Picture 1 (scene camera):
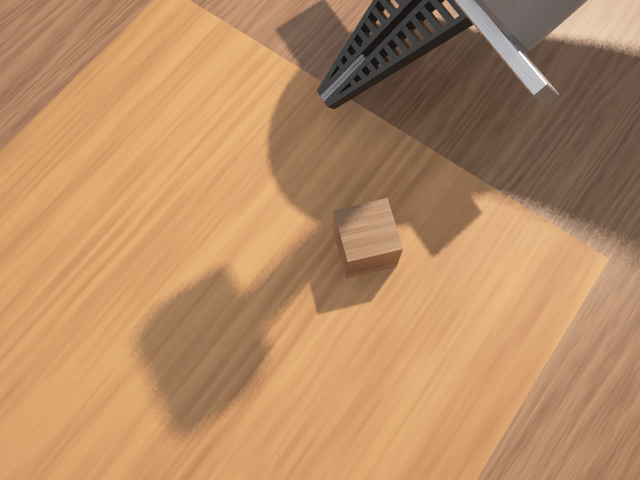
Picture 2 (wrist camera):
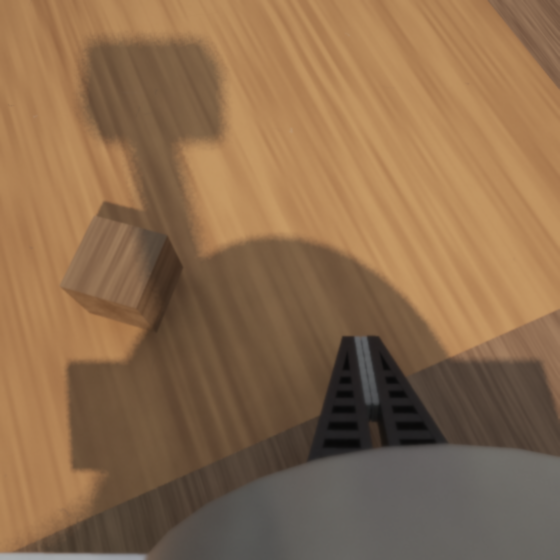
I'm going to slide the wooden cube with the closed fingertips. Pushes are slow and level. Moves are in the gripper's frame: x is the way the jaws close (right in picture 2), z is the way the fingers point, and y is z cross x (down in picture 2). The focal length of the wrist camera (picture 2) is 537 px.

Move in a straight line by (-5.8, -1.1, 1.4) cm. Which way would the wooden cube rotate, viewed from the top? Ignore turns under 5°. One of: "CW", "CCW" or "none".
none
